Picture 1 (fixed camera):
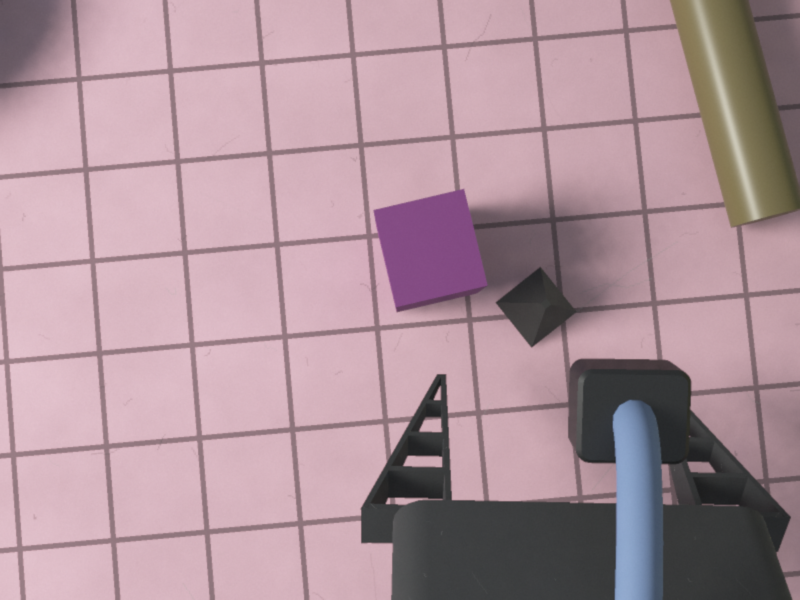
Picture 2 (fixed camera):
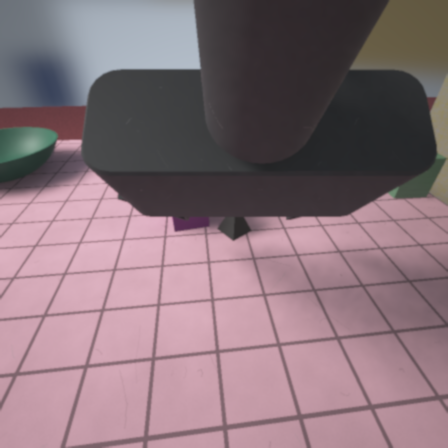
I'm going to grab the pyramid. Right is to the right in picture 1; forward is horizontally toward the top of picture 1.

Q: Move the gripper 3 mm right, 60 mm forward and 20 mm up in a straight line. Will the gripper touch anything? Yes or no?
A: Yes
